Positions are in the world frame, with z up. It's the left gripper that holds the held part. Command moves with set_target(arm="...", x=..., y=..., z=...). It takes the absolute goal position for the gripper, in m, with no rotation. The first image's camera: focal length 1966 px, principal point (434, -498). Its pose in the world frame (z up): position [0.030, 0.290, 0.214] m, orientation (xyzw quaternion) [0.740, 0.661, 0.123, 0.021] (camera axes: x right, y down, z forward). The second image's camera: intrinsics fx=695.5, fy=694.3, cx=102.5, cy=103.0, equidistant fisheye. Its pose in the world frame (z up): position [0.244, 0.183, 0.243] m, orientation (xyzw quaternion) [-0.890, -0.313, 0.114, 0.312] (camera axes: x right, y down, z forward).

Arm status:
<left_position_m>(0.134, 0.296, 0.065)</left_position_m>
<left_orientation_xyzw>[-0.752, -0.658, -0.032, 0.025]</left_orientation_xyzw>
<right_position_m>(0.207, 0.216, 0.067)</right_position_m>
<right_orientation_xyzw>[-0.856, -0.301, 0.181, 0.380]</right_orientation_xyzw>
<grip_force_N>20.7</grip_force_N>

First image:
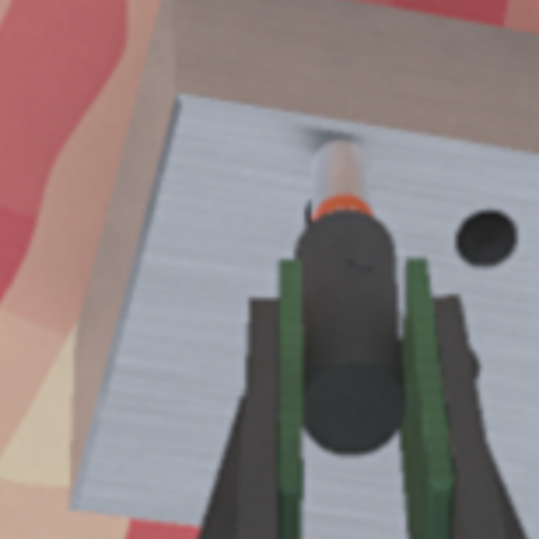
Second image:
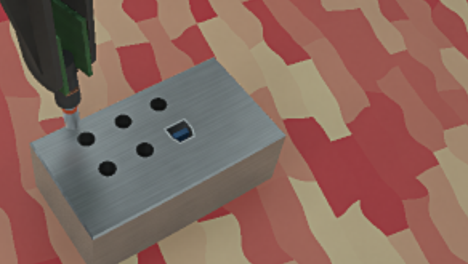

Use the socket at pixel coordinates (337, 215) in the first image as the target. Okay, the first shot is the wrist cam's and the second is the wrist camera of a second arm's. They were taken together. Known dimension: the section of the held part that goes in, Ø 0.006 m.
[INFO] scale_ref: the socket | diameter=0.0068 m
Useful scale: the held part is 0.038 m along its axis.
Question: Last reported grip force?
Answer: 20.7 N

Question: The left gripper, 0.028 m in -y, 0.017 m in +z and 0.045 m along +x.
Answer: set_target(arm="left", x=0.179, y=0.268, z=0.082)
